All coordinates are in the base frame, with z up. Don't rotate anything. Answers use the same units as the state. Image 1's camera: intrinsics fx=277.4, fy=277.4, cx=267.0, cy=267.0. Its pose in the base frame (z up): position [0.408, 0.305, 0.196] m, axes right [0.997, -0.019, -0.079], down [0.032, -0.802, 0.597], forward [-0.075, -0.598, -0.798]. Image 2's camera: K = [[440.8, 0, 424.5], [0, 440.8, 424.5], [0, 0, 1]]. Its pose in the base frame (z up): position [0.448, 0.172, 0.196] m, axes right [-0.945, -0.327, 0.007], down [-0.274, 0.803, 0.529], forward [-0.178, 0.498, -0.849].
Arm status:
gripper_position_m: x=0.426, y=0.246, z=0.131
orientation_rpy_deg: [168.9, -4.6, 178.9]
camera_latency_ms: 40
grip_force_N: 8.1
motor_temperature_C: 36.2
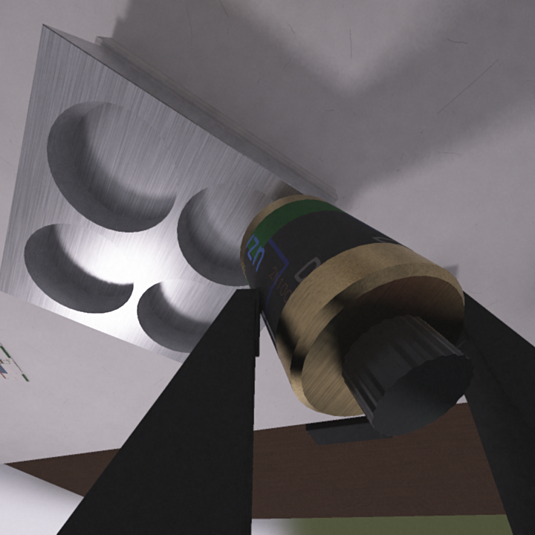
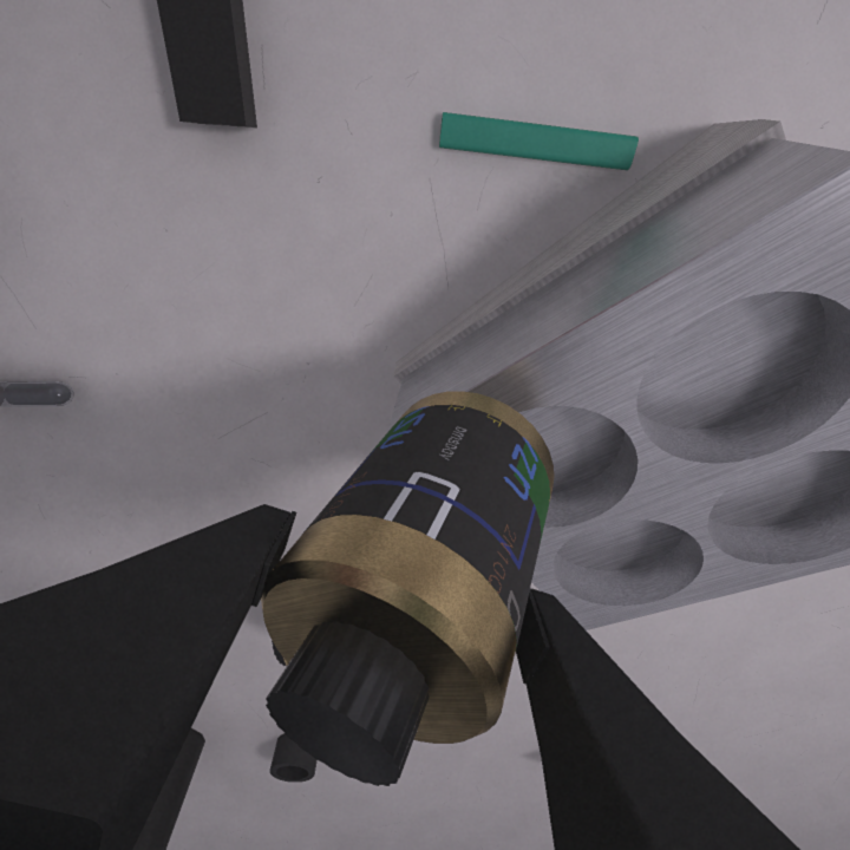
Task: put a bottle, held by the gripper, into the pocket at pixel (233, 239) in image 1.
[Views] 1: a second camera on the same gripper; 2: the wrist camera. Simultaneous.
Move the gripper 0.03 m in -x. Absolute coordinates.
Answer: x=0.396, y=0.246, z=0.131
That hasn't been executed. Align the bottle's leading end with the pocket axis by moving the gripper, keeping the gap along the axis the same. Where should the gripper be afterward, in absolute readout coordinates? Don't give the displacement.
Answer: x=0.399, y=0.247, z=0.133
